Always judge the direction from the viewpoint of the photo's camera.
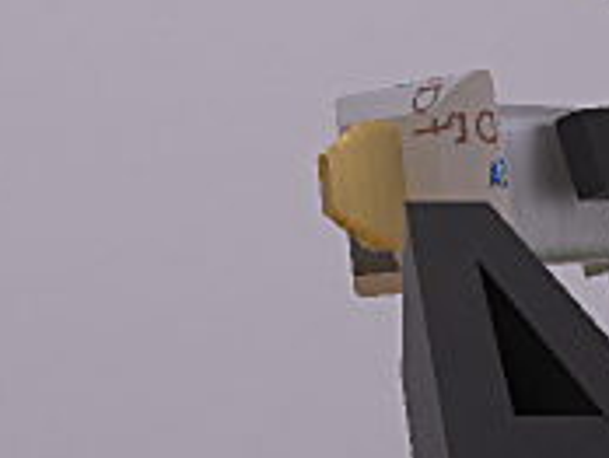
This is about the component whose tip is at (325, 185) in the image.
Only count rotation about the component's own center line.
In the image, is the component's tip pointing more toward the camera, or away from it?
Toward

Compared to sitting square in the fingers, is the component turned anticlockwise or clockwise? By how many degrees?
11° clockwise

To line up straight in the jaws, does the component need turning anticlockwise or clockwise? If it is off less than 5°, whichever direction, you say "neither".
Anticlockwise
